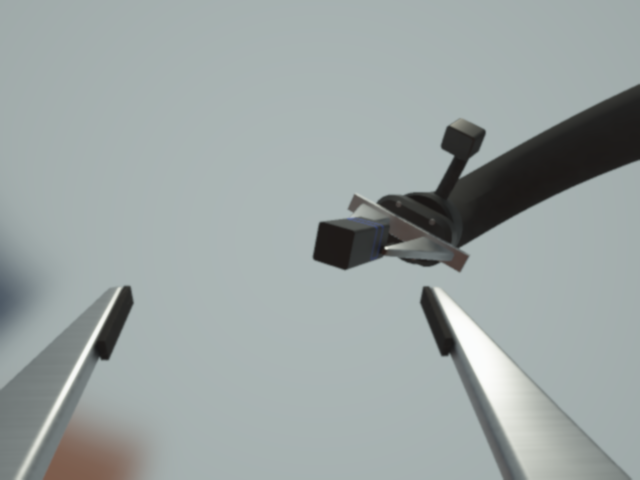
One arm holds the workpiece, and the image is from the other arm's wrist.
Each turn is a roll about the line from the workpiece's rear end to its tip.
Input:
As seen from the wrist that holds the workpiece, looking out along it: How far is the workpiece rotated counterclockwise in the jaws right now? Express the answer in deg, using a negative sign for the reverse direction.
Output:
-14
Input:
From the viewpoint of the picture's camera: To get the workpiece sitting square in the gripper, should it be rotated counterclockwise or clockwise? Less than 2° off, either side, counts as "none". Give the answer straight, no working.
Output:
Clockwise
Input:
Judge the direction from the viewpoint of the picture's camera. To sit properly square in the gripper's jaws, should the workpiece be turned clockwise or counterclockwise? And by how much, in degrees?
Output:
14° clockwise
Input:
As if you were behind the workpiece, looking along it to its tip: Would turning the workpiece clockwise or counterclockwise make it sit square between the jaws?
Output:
Counterclockwise
